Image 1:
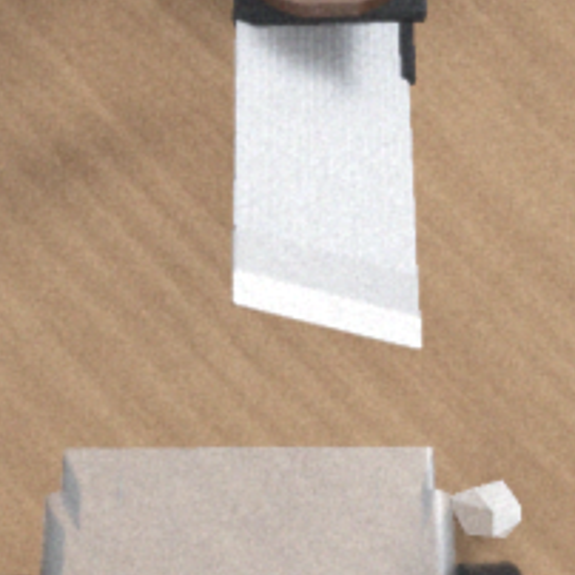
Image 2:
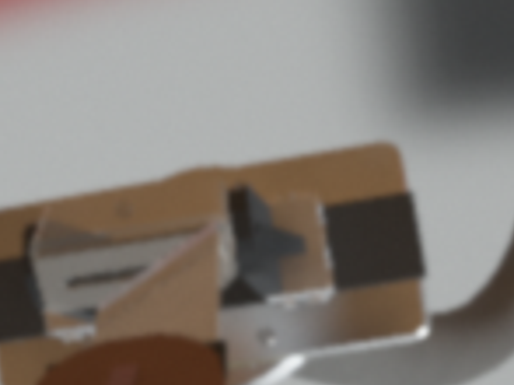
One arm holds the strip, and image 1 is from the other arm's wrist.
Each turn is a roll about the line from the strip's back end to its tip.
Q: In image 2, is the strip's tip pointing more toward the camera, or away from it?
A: away

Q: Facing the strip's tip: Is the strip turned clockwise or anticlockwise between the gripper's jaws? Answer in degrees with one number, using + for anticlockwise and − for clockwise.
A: -28

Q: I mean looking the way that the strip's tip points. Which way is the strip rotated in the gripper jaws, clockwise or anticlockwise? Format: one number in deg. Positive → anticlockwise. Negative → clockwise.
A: 28

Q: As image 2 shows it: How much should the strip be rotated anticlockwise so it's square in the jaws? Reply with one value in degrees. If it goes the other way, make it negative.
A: -28
